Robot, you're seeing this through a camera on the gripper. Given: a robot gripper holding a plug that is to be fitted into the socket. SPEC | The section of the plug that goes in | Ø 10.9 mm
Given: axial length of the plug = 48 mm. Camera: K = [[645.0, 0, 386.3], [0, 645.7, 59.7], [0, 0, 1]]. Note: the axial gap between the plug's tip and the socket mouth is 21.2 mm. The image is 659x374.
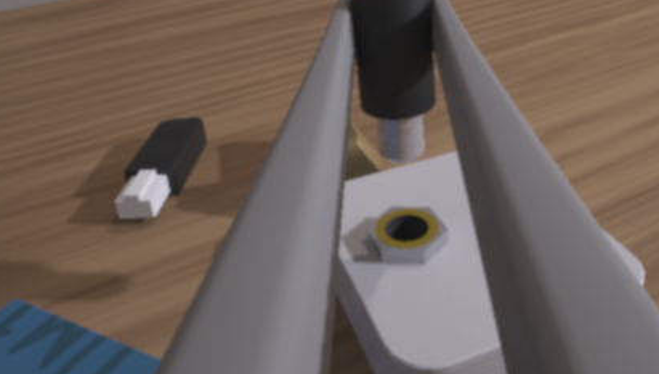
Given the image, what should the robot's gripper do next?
It's lined up and straight, so slide it straight in.
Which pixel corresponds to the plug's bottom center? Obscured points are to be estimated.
(401, 154)
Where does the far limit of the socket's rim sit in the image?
(405, 214)
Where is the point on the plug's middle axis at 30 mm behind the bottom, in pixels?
(393, 37)
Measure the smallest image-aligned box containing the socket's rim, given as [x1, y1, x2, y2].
[384, 214, 428, 242]
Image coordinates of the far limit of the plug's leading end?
(401, 146)
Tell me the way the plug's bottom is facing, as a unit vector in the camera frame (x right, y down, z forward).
[0.07, 0.92, 0.38]
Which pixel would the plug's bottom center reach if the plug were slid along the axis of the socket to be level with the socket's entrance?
(406, 227)
